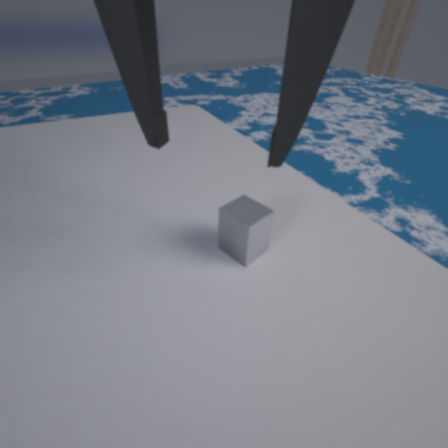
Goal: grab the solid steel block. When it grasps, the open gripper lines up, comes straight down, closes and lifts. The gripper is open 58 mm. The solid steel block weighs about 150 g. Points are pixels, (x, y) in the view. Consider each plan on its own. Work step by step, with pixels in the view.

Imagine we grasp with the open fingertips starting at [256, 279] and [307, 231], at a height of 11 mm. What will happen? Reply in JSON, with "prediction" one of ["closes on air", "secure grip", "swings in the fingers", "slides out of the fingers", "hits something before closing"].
Way in: clear.
Between the pads: nothing. They close 8 mm to the side of it.
Answer: {"prediction": "closes on air"}

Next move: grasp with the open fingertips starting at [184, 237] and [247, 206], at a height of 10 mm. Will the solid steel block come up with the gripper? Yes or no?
Way in: clear.
Between the pads: nothing. They close 5 mm to the side of it.
Answer: No
